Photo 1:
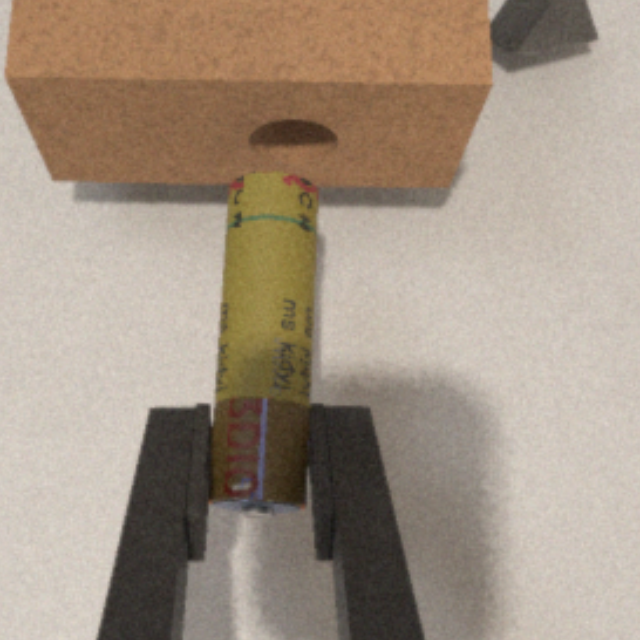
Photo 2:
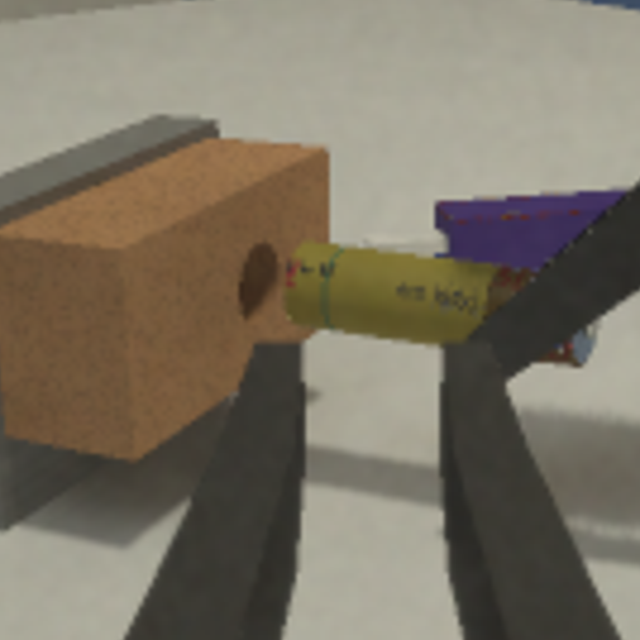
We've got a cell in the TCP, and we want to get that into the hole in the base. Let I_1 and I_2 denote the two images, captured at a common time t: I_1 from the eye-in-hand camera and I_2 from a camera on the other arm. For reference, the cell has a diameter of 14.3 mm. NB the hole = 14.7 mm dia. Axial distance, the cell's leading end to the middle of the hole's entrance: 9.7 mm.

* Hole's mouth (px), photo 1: [292, 142]
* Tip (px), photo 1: [273, 190]
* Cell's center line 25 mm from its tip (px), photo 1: [265, 341]
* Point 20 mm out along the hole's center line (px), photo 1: [291, 256]
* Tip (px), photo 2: [302, 283]
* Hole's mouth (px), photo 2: [259, 284]
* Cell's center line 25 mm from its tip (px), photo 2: [439, 302]
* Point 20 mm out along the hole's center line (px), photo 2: [366, 297]
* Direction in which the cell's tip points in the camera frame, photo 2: [-0.90, -0.10, 0.43]
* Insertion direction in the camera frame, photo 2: [-0.91, -0.09, 0.40]
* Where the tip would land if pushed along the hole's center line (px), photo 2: [251, 277]
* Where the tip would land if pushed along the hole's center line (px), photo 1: [274, 135]

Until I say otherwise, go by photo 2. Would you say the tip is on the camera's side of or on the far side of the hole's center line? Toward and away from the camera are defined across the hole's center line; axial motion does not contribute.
Camera's side

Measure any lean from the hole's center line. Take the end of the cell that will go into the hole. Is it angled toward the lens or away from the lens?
Away from the lens

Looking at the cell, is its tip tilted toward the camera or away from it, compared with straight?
away
